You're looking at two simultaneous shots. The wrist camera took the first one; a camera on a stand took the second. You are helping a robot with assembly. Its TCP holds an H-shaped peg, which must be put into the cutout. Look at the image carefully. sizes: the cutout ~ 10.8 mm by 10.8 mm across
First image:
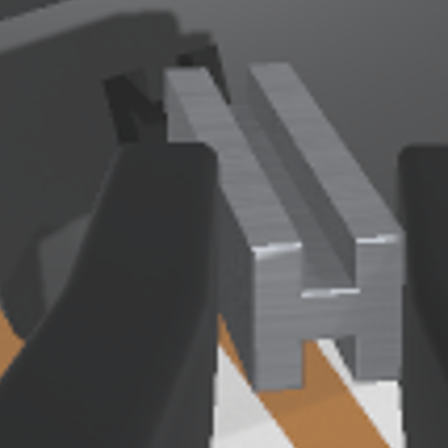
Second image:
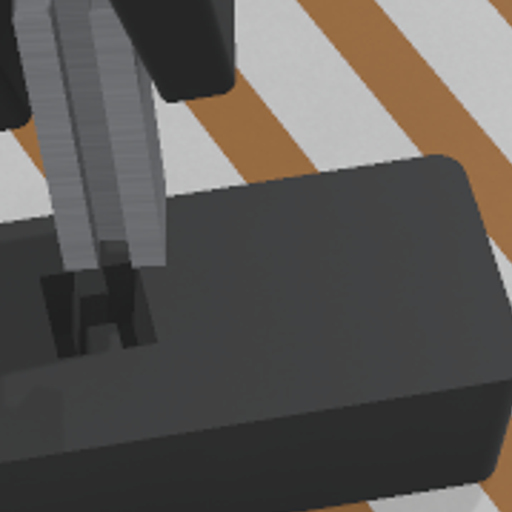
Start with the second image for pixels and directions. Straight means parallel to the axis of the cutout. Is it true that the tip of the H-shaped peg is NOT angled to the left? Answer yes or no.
yes

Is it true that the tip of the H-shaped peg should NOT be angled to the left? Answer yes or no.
no

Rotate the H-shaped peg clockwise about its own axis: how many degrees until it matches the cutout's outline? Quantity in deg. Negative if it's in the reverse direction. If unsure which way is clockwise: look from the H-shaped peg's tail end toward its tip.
-13

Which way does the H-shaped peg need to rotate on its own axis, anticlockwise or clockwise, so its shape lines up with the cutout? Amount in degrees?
Anticlockwise, 13°

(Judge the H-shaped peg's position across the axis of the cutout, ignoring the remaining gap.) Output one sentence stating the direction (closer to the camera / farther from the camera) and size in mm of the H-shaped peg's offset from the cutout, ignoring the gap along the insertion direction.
The H-shaped peg is 2 mm farther from the camera.

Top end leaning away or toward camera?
toward

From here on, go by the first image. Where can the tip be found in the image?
(227, 124)

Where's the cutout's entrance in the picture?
(174, 118)

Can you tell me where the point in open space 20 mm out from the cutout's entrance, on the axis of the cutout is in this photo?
(239, 181)

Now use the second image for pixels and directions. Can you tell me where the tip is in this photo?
(115, 227)

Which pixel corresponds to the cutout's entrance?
(98, 309)

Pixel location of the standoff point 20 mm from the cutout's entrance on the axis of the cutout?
(103, 198)

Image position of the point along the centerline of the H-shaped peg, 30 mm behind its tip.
(84, 49)

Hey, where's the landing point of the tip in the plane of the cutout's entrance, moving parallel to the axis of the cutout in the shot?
(112, 291)

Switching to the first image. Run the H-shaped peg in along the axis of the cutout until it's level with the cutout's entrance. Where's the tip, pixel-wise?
(189, 90)
